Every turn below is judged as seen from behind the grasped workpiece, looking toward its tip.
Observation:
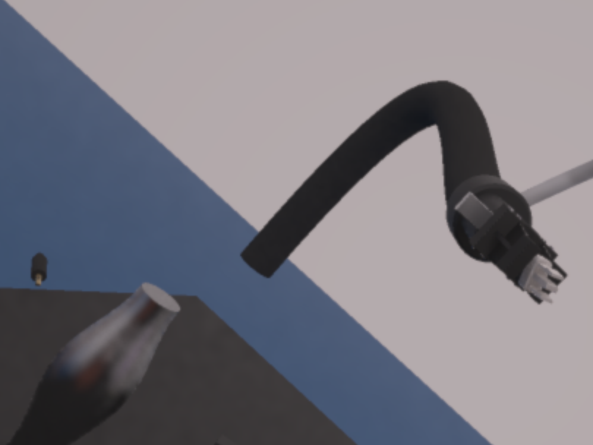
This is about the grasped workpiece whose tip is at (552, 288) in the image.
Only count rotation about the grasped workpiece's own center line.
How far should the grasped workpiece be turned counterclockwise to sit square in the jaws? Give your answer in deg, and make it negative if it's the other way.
+19
